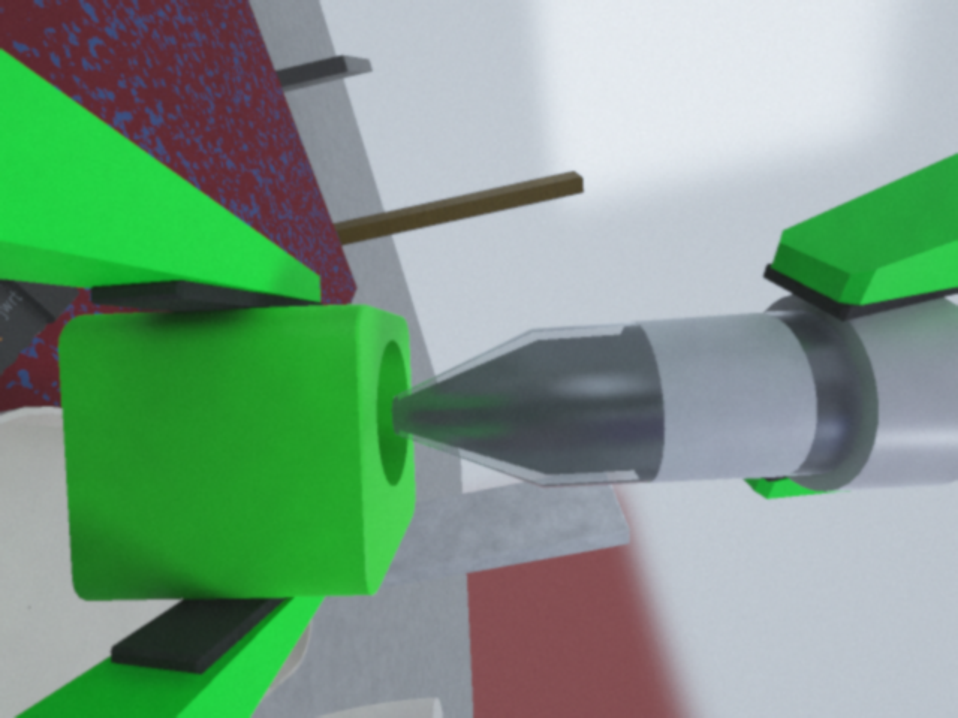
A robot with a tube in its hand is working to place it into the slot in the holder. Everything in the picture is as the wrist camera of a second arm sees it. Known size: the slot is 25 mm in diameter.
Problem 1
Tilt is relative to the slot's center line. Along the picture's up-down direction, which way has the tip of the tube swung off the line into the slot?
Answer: Downward
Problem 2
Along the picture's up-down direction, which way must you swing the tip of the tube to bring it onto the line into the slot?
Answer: Upward
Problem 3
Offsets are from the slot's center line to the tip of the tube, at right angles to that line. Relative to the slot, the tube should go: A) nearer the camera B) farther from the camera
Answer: B
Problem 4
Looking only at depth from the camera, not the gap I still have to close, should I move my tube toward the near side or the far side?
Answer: Toward the far side.
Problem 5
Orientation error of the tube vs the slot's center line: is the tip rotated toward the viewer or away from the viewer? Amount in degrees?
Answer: 2° away
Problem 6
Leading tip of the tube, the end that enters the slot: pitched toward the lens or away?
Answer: Away
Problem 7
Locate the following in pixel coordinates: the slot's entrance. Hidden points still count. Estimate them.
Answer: (395, 411)
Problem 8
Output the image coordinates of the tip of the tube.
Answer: (396, 415)
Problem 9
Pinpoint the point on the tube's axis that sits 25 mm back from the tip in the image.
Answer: (568, 404)
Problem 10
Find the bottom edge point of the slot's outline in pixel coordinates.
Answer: (396, 485)
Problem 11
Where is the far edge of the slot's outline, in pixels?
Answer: (409, 411)
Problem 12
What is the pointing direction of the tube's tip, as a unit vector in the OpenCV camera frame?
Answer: [-1.00, 0.07, 0.05]
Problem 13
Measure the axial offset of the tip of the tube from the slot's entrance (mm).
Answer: 2.9
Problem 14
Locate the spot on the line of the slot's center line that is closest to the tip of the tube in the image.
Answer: (411, 411)
